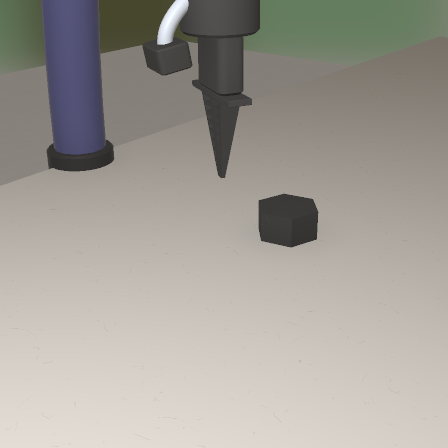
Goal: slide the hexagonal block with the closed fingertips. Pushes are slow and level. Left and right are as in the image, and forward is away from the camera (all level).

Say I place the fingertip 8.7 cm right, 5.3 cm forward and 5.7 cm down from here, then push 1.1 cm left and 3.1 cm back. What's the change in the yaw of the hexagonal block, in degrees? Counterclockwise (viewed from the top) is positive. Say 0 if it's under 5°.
0

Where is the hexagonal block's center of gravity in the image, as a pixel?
(287, 219)
